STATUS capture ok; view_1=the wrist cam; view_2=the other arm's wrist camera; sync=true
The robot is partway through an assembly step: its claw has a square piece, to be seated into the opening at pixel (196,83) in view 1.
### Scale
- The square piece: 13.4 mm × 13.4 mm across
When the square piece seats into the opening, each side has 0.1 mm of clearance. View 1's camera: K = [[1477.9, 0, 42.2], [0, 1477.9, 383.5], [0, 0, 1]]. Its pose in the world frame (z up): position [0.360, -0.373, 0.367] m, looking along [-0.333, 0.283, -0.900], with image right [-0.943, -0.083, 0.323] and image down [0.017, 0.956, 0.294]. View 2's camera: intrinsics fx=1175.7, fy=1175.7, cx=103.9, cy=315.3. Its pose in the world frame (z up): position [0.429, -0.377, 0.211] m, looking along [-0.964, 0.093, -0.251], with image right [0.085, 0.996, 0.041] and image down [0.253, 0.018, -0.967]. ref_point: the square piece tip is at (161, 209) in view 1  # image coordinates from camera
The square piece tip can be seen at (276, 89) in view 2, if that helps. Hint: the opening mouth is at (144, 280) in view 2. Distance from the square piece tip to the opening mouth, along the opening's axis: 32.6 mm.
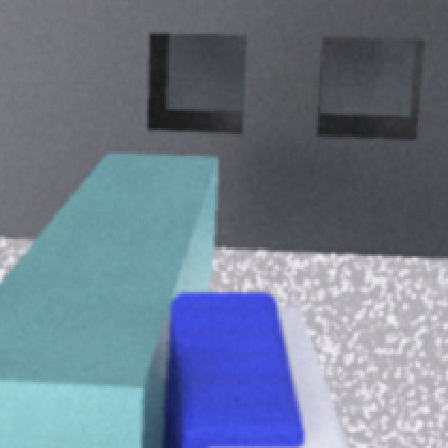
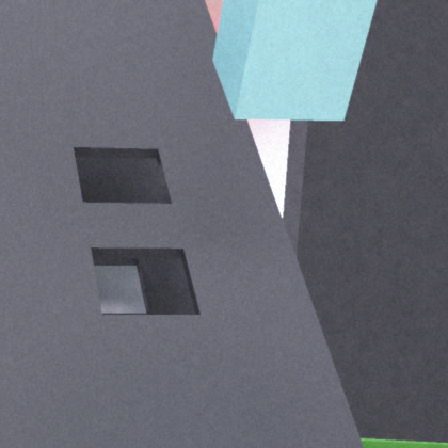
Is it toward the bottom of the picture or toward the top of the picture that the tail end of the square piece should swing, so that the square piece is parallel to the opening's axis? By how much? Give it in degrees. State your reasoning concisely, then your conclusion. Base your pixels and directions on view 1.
Leading end at (161, 209)
50 mm back along its center line: (115, 306)
If it were straight, that would be at (95, 315)
The difference has a component of 9.5 px toward the top of the picture
At about 10.65 px/mm, that's 9.5 / 10.65 = 0.9 mm
Its tail end leans asin(0.9 / 50) = 1° that way, so its leading end points toward the bottom of the picture
Final answer: down, 1°
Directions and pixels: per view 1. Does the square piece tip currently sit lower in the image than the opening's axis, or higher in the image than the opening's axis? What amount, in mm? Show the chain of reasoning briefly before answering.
Leading end at (161, 209), opening at (196, 83)
Gap along the axis ≈ 32.6 mm
Pushed straight in, it lands at (188, 165)
Its miss has a component of 82.2 px toward the bottom of the picture
Scale that way ≈ 7.09 px/mm
Offset = 82.2 / 7.09 = 11.6 mm
Final answer: lower, 11.6 mm
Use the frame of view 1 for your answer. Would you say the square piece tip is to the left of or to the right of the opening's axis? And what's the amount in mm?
left, 0.8 mm
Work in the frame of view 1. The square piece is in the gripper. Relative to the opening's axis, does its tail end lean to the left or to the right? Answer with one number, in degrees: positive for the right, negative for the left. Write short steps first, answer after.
Leading end at (161, 209)
50 mm back along its center line: (115, 306)
If it were straight, that would be at (95, 315)
The difference has a component of 20.2 px to the right
At about 10.91 px/mm, that's 20.2 / 10.91 = 1.9 mm
Its tail end leans asin(1.9 / 50) = 2° that way, so its leading end points to the left
Final answer: 2
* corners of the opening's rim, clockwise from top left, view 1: (149, 33), (247, 35), (242, 134), (146, 131)
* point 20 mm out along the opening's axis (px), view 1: (181, 101)
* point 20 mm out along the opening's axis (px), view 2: (166, 166)
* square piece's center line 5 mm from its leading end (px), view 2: (284, 53)
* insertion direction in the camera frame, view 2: [-0.12, 0.71, 0.69]
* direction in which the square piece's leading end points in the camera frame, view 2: [-0.10, 0.74, 0.67]
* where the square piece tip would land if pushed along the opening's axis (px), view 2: (225, 284)
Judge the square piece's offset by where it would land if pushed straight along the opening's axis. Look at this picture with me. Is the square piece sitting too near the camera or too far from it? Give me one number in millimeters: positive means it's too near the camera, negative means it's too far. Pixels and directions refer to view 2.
-3.0 mm
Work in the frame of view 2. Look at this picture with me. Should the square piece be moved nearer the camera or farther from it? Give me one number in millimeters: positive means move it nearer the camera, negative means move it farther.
+3.0 mm
